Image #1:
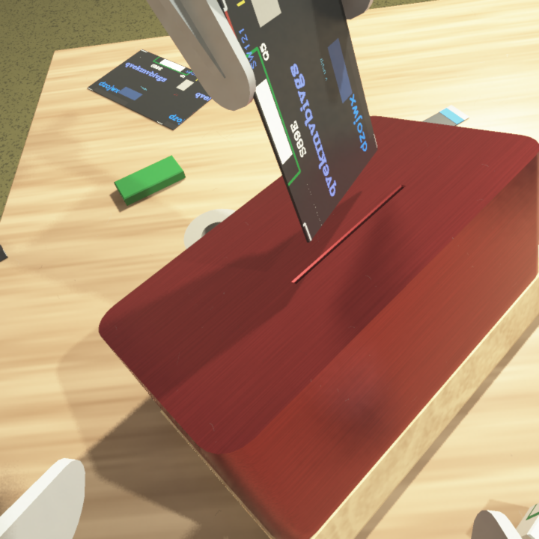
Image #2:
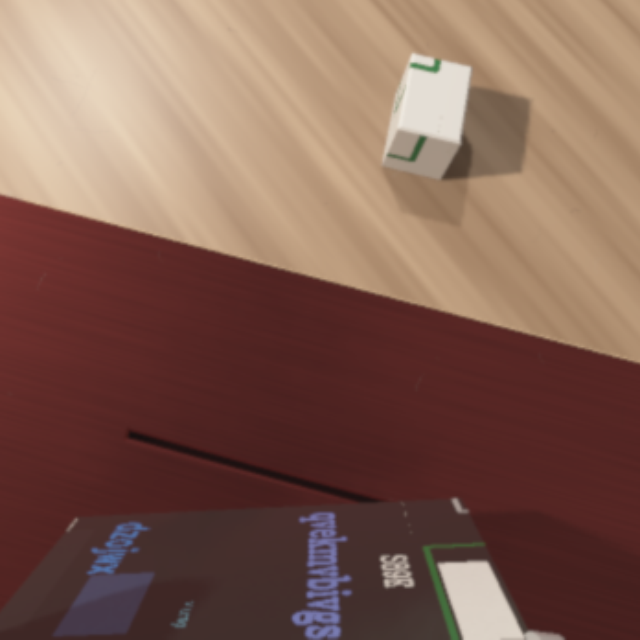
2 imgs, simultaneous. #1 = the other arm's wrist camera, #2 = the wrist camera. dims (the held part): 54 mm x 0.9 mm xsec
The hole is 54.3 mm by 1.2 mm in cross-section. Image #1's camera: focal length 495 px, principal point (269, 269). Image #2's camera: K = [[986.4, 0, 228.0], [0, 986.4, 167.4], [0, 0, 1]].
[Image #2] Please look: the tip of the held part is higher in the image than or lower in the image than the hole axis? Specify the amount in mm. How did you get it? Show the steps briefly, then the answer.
Tip at (266, 510), hole at (298, 482)
Gap along the axis ≈ 12.3 mm
Pushed straight in, it lands at (266, 491)
Its miss has a component of 9.5 px toward the bottom of the picture
Scale that way ≈ 6.73 px/mm
Offset = 9.5 / 6.73 = 1.4 mm
So: Lower, 1.4 mm
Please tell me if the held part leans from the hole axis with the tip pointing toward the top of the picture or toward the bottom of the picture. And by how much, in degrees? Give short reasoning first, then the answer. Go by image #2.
Tip at (266, 510)
30 mm back along its center line: (251, 590)
If it were straight, that would be at (266, 575)
The difference has a component of 14.7 px toward the bottom of the picture
At about 9.42 px/mm, that's 14.7 / 9.42 = 1.6 mm
Its back end leans asin(1.6 / 30) = 3° that way, so its tip points toward the top of the picture
So: Up, 3°
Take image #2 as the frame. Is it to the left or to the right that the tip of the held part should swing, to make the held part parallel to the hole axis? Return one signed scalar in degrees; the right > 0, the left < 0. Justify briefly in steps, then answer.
Tip at (266, 510)
30 mm back along its center line: (251, 590)
If it were straight, that would be at (266, 575)
The difference has a component of 14.4 px to the left
At about 9.07 px/mm, that's 14.4 / 9.07 = 1.6 mm
Its back end leans asin(1.6 / 30) = 3° that way, so its tip points to the right
So: -3
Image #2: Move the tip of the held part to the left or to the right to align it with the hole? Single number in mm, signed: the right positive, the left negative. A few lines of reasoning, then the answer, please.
Tip at (266, 510), hole at (298, 482)
Gap along the axis ≈ 12.3 mm
Pushed straight in, it lands at (266, 491)
Its miss has a component of 31.4 px to the left
Scale that way ≈ 6.55 px/mm
Offset = 31.4 / 6.55 = 4.8 mm
So: 4.8
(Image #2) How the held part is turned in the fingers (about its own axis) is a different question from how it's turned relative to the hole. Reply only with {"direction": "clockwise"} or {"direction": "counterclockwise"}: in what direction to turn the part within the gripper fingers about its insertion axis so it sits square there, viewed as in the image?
{"direction": "clockwise"}
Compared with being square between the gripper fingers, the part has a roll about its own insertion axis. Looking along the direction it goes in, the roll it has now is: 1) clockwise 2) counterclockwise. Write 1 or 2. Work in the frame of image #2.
2
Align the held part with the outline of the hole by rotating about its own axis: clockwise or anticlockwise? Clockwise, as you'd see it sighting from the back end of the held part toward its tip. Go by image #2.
Clockwise
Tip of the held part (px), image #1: (346, 191)
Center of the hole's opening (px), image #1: (351, 231)
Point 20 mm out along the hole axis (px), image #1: (337, 181)
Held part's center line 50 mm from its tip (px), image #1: (298, 32)
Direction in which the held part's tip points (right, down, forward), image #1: [0.34, 0.76, 0.55]
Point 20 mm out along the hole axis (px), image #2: (302, 513)
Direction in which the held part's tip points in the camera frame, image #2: [0.09, 0.05, 0.99]
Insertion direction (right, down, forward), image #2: [0.04, 0.11, 0.99]
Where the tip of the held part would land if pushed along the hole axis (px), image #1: (354, 221)
